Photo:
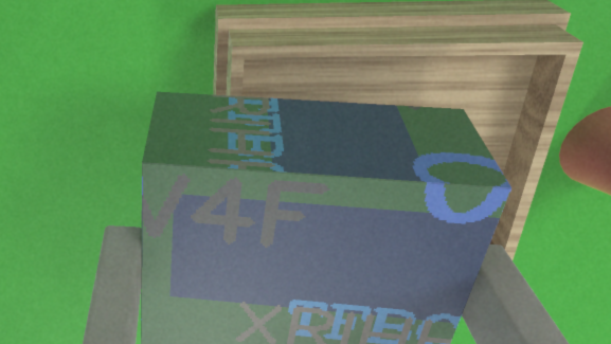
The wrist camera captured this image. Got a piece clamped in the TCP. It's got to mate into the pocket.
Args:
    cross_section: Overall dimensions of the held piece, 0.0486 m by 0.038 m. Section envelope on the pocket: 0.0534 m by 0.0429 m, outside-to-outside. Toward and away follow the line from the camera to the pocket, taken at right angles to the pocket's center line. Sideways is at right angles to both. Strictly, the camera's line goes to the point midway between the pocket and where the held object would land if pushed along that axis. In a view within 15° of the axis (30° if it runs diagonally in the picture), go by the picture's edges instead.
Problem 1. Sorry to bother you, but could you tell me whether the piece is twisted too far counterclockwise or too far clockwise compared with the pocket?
Clockwise

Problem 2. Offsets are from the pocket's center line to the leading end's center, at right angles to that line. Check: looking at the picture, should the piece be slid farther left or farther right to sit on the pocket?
Farther right

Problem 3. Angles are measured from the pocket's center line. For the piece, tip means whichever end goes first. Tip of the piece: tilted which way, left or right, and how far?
5° to the right

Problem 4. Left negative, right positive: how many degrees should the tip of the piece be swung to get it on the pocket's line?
-5°

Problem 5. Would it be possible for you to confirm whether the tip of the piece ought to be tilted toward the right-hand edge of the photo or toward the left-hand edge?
It ought to be tilted toward the left-hand edge.
